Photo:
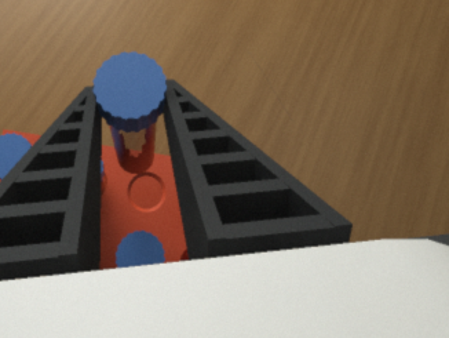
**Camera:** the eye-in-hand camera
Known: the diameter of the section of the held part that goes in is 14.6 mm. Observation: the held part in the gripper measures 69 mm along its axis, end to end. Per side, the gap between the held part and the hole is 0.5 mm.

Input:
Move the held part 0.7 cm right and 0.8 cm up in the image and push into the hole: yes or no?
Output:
No. That move goes the wrong way. Swing the held part's tail end 2.7° right and 2.5° down in the image, pivoting on its tip. Move the held part 0.7 cm right and 0.8 cm down in the image. Then slide it straight in.
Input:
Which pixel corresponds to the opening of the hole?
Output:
(146, 191)
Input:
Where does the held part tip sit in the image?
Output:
(135, 155)
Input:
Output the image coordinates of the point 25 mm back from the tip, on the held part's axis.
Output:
(134, 137)
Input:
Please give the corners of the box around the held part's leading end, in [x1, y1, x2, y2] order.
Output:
[119, 139, 152, 172]
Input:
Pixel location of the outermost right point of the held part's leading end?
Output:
(152, 156)
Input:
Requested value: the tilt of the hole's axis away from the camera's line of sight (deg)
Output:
8.0°
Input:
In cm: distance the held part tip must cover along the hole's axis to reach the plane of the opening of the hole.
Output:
Hard to tell when looking along the axis: roughly 3.7 to 5.9 cm. A look from the side would settle it.
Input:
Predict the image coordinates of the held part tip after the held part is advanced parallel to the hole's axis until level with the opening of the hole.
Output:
(133, 174)
